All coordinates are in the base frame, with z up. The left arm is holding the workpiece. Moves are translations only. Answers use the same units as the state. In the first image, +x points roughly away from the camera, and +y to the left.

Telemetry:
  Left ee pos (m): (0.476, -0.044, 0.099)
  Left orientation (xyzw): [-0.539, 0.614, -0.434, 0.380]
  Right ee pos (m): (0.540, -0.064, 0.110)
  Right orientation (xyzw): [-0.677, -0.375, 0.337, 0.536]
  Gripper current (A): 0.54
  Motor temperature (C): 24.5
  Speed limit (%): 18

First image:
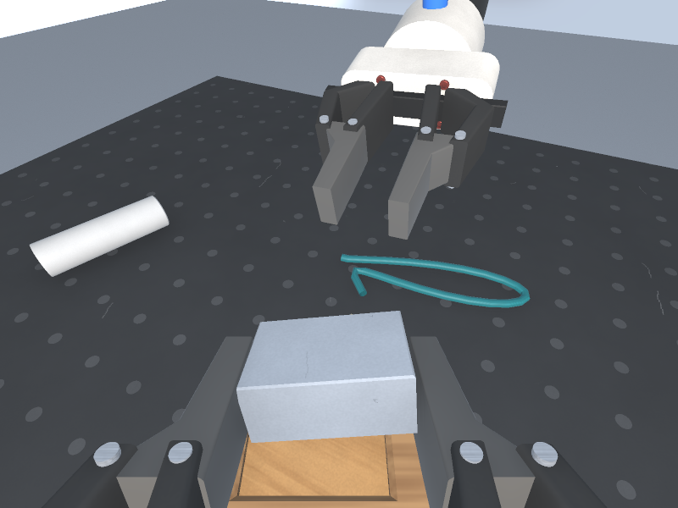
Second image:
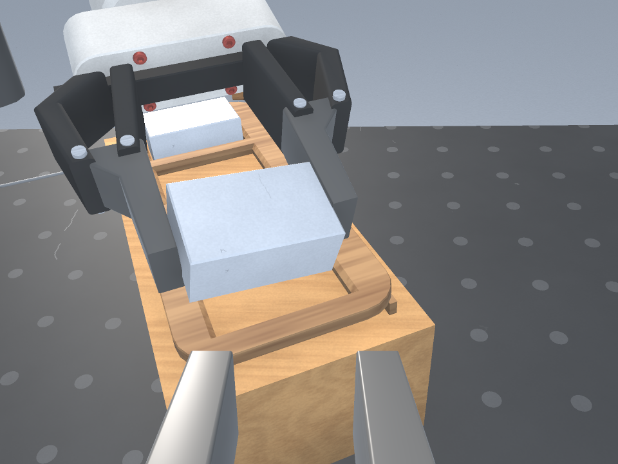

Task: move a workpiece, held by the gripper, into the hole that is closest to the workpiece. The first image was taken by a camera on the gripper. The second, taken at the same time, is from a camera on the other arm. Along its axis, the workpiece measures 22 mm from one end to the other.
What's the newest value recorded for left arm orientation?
[-0.539, 0.614, -0.434, 0.380]
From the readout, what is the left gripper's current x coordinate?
0.476 m
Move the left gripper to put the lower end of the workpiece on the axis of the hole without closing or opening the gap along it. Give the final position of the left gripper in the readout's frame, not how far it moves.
(0.471, -0.036, 0.099)
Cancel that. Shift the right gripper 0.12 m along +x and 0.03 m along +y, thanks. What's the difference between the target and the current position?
(0.120, 0.030, 0.000)
